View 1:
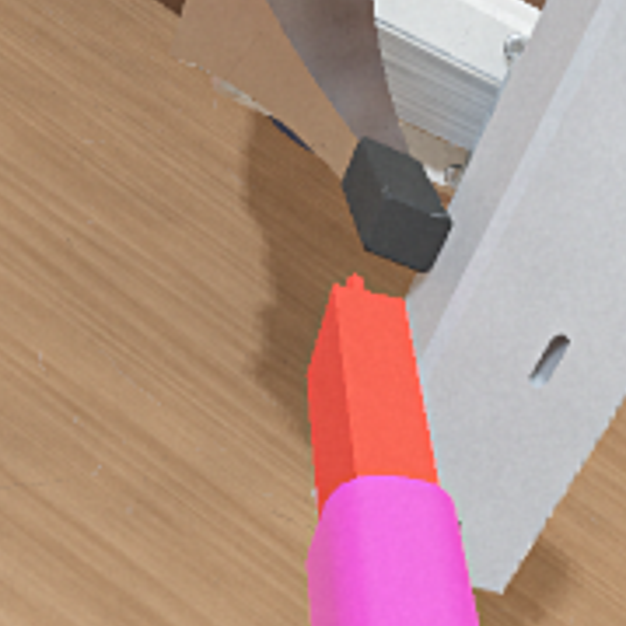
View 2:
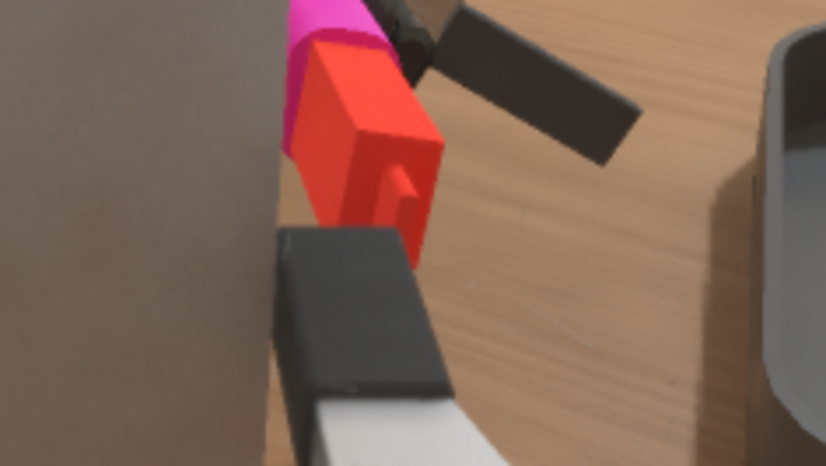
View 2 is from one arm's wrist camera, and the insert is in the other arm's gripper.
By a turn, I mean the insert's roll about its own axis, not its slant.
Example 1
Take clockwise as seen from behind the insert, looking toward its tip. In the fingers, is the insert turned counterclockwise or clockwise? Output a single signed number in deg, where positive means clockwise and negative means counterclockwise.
22
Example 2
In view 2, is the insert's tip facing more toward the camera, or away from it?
Toward
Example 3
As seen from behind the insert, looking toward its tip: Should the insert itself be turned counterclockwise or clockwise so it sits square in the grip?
Counterclockwise
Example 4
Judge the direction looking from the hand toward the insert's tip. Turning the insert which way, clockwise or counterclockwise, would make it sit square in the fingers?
Counterclockwise
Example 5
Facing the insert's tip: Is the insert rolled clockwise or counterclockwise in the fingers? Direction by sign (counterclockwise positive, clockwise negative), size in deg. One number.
22
